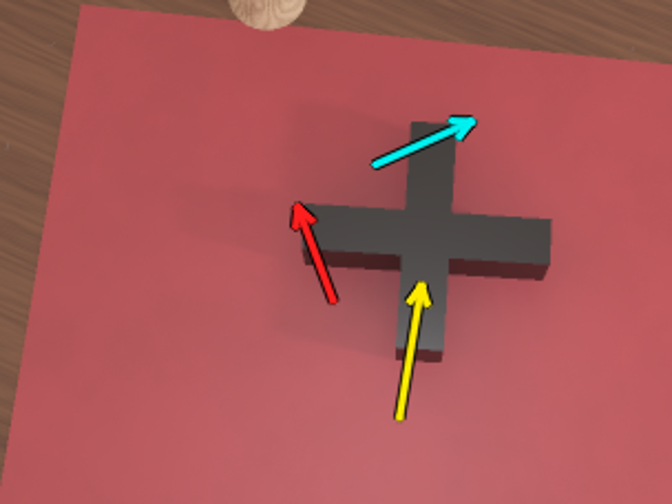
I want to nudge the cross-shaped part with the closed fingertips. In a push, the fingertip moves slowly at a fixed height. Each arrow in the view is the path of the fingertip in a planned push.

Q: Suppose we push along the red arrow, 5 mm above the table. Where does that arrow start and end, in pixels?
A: From (333, 300) to (297, 207)

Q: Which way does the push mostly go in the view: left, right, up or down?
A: up

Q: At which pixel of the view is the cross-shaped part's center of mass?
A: (426, 242)

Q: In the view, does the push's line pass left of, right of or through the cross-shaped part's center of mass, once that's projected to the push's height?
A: Left of it

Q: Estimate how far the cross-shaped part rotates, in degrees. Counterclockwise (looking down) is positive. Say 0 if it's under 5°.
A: -28
